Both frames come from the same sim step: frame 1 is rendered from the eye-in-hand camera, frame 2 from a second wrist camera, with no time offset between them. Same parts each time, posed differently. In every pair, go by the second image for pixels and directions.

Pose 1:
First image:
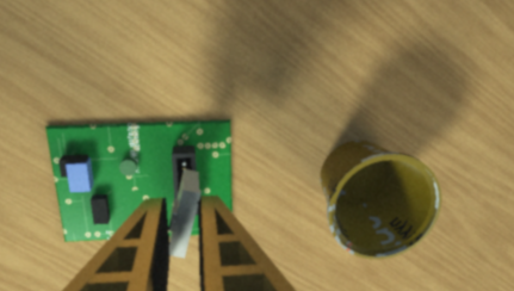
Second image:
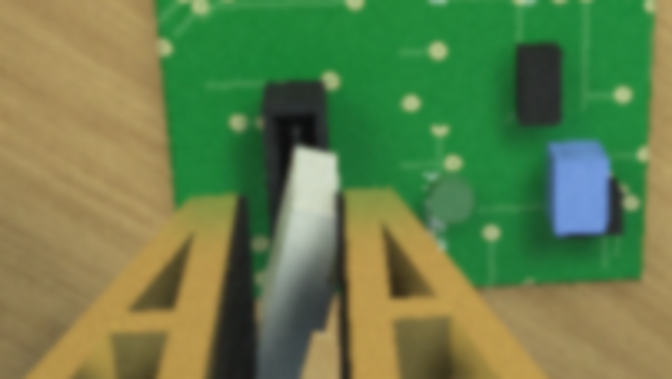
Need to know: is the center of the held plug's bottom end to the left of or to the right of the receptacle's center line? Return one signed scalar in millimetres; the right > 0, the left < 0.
0.0

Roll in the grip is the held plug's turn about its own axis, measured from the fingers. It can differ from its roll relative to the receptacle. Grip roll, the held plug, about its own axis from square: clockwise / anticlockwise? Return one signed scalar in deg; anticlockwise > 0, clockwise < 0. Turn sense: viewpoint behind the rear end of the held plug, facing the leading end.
-16

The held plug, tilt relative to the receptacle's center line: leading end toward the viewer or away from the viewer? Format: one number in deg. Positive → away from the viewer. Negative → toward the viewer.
0

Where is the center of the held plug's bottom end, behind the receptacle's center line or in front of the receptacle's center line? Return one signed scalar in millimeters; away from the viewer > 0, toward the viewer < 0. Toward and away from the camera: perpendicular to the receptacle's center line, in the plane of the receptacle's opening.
0.0
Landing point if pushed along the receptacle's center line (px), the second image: (299, 190)
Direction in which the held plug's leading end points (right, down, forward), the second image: [-0.09, -0.39, 0.92]

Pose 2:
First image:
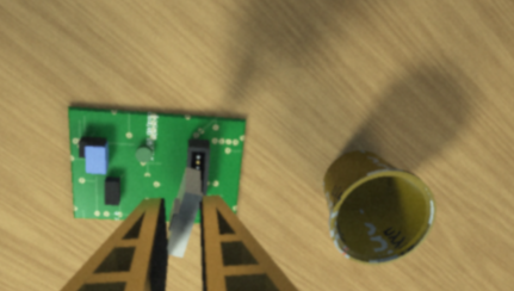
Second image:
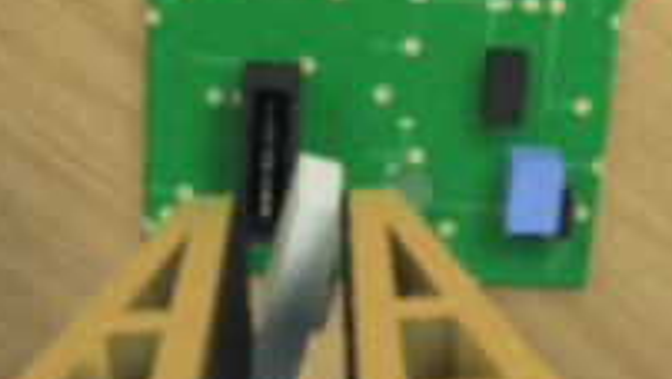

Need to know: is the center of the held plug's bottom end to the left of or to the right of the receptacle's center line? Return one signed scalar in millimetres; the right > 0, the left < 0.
+4.1

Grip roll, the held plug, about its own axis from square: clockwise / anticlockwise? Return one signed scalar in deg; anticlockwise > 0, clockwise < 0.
-19

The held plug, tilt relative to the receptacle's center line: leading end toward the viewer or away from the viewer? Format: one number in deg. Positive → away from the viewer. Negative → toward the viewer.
0

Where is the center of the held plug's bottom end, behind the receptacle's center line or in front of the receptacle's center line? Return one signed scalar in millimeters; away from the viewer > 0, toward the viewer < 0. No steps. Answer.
+2.0
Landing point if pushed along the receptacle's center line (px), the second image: (299, 180)
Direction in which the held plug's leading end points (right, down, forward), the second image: [-0.09, -0.33, 0.94]
